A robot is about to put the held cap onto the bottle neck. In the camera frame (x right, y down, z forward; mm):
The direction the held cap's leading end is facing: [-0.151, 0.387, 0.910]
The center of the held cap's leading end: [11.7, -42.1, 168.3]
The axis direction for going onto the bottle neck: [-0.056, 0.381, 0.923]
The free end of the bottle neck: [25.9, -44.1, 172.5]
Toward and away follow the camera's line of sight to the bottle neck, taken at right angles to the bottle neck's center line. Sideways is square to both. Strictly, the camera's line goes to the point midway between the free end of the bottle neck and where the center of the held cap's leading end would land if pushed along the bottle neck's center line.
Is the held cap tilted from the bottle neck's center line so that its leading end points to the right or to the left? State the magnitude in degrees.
5 degrees left

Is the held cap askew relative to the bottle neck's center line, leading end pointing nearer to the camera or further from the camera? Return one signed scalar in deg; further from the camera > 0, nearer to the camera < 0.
-2

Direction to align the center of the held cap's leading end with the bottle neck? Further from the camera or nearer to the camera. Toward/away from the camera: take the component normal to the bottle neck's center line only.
further

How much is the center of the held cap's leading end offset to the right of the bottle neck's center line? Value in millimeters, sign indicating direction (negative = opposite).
-13
